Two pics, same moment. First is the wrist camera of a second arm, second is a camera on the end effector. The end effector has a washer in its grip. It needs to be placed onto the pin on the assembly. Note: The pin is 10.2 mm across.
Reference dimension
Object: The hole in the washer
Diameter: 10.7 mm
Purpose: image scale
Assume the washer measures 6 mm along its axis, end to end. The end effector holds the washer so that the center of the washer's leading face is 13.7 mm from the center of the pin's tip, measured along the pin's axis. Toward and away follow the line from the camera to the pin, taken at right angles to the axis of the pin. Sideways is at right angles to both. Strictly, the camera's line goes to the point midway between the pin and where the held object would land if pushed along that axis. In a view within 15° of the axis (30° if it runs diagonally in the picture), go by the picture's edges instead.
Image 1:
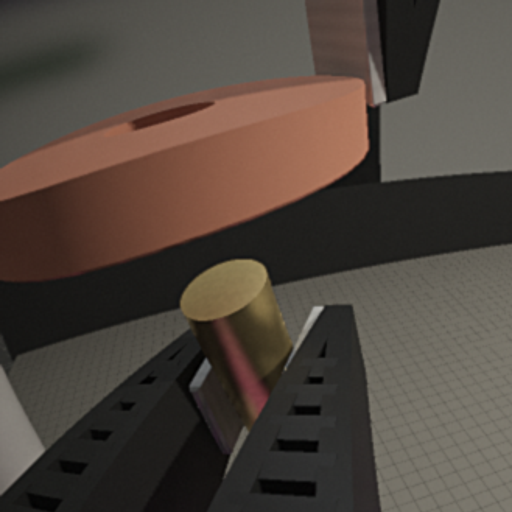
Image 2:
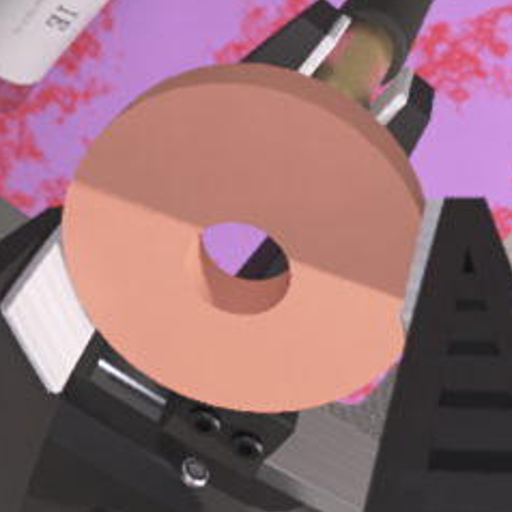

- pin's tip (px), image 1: (222, 288)
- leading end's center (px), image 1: (171, 180)
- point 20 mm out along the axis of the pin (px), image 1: (161, 115)
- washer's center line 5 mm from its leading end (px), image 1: (160, 129)
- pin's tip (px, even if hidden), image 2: (295, 167)
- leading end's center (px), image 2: (250, 238)
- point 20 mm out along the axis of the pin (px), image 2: (240, 276)
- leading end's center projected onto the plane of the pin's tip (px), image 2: (287, 168)
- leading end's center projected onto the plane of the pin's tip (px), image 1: (215, 292)
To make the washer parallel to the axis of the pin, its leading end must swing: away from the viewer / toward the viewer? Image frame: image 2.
toward
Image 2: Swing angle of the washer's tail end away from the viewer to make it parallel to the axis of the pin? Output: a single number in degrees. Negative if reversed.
+9
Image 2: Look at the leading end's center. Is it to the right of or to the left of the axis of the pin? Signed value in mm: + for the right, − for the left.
-1
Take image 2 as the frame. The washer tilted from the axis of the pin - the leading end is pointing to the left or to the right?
left
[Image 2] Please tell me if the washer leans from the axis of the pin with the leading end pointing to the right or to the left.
left
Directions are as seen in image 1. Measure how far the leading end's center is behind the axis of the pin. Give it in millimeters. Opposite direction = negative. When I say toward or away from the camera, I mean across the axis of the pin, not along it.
0
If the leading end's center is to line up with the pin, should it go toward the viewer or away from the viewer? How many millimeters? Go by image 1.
0 mm
